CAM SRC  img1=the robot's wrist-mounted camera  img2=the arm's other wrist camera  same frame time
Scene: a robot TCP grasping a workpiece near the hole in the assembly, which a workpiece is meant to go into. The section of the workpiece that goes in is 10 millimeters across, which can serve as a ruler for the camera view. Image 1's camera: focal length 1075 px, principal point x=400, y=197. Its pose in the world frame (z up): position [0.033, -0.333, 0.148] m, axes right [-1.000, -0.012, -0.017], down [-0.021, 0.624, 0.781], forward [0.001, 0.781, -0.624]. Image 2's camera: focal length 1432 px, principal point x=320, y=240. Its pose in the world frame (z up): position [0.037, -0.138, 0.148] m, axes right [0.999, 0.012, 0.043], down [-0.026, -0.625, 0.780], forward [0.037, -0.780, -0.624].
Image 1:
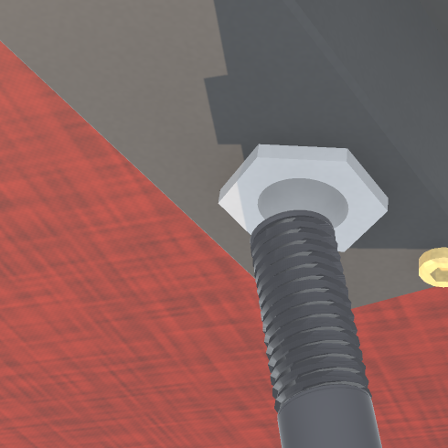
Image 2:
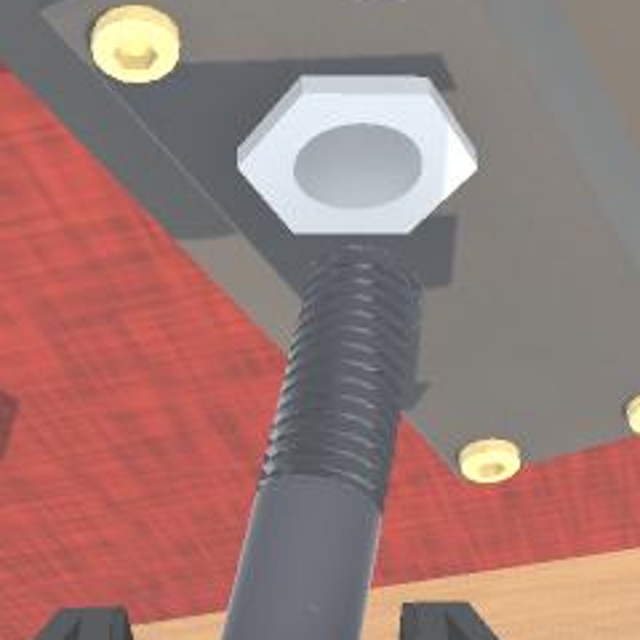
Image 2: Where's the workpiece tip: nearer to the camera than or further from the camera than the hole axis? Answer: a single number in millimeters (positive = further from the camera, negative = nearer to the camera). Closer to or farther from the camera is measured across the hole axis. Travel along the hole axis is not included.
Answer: 5
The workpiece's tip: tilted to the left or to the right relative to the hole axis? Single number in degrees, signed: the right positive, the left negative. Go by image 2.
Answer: 13
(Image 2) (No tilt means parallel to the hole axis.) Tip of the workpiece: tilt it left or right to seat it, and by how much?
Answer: Left by 13°
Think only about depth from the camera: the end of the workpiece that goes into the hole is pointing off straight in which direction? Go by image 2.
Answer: Away from the camera
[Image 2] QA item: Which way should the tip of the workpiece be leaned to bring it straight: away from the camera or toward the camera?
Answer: The tip should be leaned 2° toward the camera.
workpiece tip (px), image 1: x=291, y=234
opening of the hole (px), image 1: x=303, y=207
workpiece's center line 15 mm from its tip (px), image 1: x=313, y=347
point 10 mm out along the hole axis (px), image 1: x=296, y=274
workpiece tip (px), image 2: x=366, y=280
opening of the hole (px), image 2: x=358, y=167
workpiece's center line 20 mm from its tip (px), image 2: x=323, y=483
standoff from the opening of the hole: 8 mm
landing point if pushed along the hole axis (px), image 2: x=360, y=207
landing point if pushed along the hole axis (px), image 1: x=297, y=179
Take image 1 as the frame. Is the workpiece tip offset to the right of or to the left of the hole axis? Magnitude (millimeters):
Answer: left, 1 mm
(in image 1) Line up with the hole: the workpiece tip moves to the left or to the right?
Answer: right
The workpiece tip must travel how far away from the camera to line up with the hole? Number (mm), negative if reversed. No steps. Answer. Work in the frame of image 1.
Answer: 5
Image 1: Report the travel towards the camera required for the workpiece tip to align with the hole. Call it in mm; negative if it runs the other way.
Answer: -5
